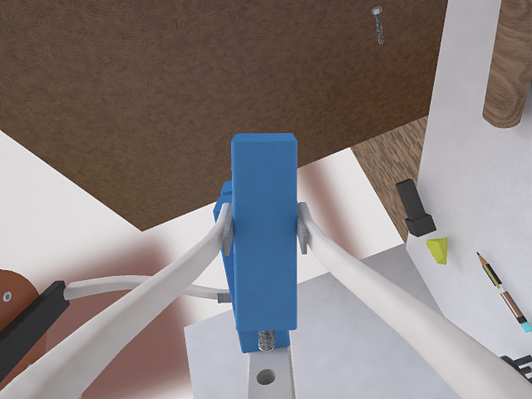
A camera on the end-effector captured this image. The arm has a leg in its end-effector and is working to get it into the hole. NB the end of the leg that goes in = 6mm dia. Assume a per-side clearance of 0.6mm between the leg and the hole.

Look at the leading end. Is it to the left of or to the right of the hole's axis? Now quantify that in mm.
right, 2.3 mm
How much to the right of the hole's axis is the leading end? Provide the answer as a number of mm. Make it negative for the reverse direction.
2.3
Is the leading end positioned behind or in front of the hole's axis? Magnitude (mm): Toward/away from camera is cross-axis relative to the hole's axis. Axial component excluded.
behind, 2.8 mm
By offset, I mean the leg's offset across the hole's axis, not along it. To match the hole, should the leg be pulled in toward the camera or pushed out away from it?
Pulled in
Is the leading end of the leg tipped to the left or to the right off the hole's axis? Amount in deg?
left, 9 degrees
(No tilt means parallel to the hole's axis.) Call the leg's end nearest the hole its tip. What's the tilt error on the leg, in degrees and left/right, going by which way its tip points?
9° left
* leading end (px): (266, 346)
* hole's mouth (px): (266, 376)
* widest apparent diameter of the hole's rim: 20 px
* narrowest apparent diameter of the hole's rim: 15 px
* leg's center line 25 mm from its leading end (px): (265, 285)
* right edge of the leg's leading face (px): (274, 345)
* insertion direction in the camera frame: [0.16, 0.94, 0.30]
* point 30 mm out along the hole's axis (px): (251, 307)
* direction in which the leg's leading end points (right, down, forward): [0.01, 0.95, 0.30]
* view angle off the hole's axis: 46 degrees
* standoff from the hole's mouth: 10.7 mm
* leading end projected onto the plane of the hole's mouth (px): (271, 369)
